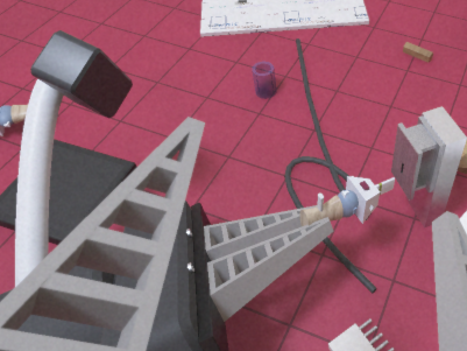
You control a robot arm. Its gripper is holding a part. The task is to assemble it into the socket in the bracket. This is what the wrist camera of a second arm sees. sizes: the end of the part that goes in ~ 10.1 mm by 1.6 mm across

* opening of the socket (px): [402, 168]
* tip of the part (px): [393, 183]
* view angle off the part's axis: 63°
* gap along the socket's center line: 9.8 mm
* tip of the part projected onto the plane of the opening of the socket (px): [407, 177]
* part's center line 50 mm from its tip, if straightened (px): [313, 212]
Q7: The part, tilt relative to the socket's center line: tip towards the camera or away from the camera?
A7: away
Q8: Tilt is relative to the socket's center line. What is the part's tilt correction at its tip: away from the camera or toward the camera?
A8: The tip needs 8° toward the camera.
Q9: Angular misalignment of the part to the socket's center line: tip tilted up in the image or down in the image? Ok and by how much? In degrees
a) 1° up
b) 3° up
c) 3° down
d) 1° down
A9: b
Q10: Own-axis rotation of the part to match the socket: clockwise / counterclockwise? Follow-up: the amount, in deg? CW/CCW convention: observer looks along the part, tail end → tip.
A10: Unclear from this view: somewhere between 10° clockwise and 21° counterclockwise. A closer look or another angle would help.
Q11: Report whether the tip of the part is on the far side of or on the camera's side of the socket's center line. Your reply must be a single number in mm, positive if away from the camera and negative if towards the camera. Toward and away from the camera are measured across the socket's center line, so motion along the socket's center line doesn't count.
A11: -3.3
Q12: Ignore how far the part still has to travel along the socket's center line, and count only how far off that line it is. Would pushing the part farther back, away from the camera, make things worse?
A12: No
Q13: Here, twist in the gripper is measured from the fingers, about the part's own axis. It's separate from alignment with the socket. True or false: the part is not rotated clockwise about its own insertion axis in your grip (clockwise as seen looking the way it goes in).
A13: False
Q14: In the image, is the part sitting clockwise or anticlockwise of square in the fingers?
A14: clockwise
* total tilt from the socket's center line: 8°
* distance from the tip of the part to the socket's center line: 7.2 mm
